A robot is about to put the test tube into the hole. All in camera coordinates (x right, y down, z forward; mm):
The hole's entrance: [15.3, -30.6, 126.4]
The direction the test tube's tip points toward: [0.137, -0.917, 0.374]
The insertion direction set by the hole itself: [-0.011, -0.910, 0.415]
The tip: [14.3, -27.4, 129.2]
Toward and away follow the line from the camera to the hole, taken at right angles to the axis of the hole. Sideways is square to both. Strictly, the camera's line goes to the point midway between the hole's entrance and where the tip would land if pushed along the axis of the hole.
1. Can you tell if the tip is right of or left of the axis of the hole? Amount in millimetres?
1.6 mm left
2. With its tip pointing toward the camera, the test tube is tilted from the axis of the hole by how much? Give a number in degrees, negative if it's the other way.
+1.0
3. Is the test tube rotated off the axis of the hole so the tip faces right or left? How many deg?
8.8 degrees right
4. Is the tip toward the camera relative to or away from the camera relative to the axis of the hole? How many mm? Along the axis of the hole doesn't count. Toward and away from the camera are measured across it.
3.8 mm away
